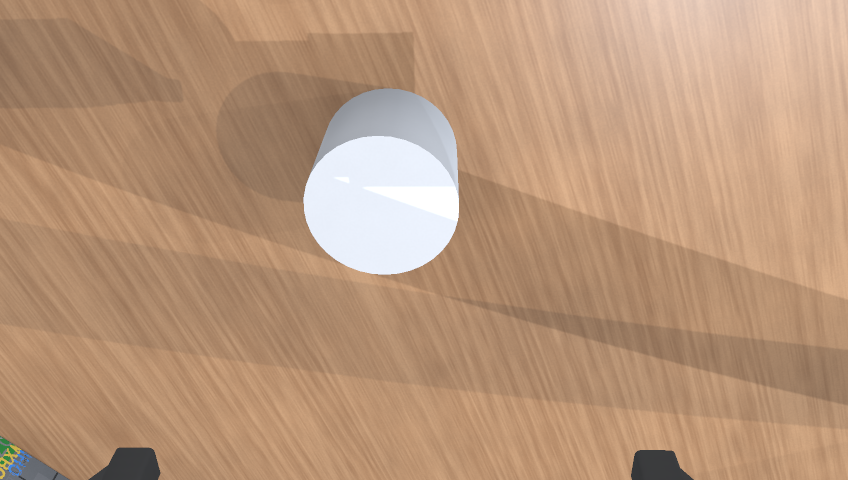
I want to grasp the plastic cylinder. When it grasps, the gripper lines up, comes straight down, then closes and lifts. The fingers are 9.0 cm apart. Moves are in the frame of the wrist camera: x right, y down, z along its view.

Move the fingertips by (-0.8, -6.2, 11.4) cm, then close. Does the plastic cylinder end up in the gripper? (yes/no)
yes

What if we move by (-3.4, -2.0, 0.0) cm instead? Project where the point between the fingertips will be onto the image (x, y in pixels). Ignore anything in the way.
(214, 356)

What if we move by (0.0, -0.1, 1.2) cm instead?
(395, 438)

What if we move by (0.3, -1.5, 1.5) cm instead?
(408, 369)
